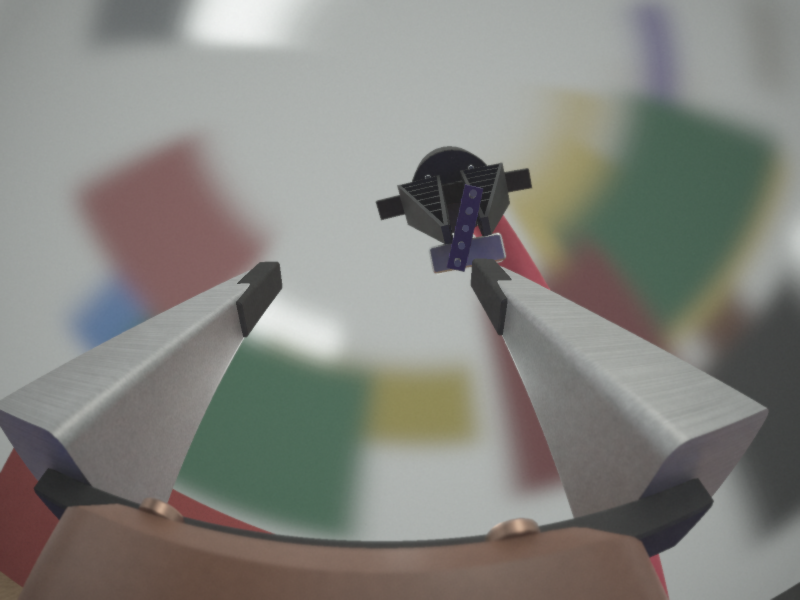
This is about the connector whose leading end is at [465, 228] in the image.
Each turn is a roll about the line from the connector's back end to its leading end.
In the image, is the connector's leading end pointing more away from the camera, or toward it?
Toward
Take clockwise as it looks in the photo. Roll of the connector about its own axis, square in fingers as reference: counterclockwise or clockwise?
Clockwise
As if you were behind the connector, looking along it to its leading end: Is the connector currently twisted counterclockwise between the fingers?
Yes
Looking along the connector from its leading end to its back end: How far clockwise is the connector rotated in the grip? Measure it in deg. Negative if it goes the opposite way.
+24.9
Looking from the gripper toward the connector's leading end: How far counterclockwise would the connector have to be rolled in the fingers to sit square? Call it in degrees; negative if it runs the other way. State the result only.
-24.9
